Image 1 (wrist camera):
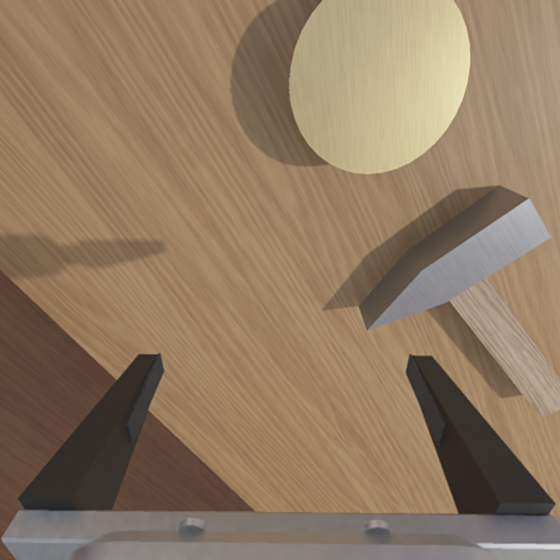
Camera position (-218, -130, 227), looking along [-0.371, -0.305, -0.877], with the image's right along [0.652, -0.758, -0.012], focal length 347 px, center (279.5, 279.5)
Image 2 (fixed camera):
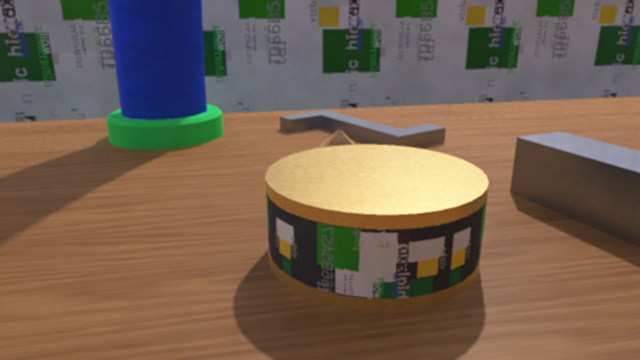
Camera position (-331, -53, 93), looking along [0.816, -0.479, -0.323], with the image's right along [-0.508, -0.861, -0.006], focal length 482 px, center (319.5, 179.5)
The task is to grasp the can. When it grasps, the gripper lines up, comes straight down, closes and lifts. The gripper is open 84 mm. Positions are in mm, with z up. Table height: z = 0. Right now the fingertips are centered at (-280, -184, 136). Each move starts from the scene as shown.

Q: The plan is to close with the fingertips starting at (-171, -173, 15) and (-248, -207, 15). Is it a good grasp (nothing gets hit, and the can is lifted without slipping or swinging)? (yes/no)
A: no

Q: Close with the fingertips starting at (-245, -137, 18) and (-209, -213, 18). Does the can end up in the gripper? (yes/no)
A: no

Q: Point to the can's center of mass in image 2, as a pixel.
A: (372, 213)

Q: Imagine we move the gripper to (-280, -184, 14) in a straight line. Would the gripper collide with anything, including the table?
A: No.
